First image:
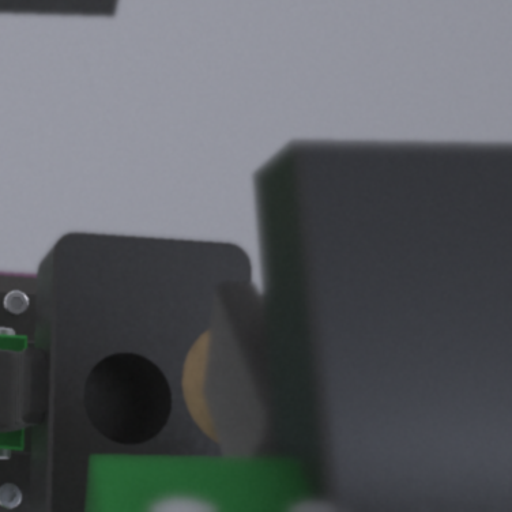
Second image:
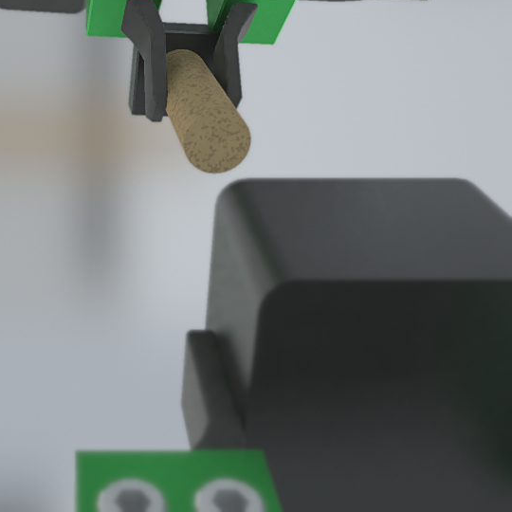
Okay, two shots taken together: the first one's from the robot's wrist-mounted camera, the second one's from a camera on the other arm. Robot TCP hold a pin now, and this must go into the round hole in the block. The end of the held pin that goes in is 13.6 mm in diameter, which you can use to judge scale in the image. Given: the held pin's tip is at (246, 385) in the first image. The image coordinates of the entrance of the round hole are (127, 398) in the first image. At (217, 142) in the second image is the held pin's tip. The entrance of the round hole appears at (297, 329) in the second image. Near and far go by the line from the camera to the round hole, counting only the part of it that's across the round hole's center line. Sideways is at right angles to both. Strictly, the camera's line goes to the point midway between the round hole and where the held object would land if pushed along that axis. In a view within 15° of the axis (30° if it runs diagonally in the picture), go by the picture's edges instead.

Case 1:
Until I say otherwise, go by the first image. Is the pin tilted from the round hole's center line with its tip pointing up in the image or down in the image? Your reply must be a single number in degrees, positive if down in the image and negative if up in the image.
1

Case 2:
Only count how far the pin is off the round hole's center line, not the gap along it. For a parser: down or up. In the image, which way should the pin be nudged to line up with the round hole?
up

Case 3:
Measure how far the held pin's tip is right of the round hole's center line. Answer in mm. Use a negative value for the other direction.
0.7

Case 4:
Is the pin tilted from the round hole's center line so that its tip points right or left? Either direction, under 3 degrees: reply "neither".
neither
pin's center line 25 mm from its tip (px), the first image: (320, 367)
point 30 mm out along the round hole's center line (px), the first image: (168, 389)
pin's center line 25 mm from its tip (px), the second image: (196, 104)
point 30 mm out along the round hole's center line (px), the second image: (249, 225)
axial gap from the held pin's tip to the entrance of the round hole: 64.8 mm
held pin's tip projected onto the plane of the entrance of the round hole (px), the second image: (304, 323)
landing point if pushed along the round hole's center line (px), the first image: (132, 404)
